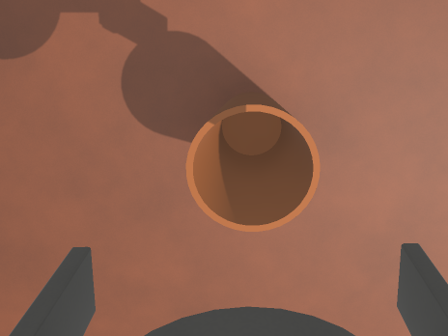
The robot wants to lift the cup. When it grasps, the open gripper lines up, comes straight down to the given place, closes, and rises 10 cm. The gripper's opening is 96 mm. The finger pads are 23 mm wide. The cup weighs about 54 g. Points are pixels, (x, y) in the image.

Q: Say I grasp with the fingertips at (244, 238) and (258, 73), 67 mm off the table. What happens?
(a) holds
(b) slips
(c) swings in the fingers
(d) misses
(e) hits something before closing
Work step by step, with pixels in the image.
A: Way in: clear.
The fingers overlap it by 22 mm from their tips.
Width at the pads: 67 mm
Once gripped, the pads press on it head-on.
Weight: about 54 g
Center of mass: (252, 143), 3 mm horizontally from the middle of where it's gripped
The pads can hold that.
Answer: a
